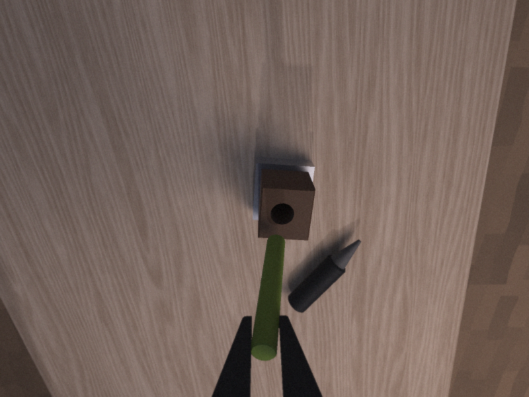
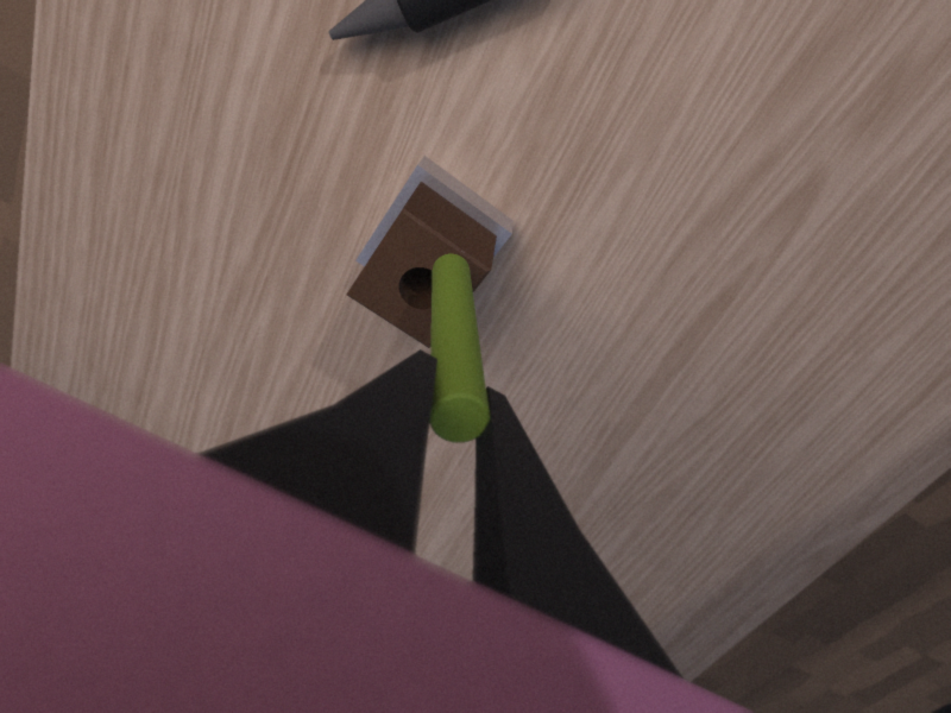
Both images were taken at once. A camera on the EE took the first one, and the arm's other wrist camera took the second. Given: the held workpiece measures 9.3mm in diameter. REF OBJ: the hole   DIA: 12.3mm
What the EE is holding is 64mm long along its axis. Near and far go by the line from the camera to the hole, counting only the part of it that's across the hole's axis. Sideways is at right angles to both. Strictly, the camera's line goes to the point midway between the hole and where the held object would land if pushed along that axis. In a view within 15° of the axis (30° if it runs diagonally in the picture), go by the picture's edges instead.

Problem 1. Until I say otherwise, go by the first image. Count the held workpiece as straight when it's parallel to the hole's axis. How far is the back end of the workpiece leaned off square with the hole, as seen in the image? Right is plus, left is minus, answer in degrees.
-6.8°
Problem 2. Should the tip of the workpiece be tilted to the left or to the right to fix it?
The tip should be tilted to the left.
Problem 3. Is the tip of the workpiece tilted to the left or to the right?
The tip is tilted to the right.
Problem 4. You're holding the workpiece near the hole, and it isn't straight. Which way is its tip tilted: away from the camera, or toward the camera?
toward
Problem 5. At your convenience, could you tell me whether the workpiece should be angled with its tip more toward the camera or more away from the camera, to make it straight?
Away
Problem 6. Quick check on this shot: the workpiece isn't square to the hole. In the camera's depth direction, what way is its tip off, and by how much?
Toward the camera, 4.7°
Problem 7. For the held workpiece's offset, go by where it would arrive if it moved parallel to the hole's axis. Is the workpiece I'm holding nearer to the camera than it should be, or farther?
It's farther than it should be.
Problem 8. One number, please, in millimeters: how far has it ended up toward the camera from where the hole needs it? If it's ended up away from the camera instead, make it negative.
-11 mm
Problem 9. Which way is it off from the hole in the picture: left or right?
Left
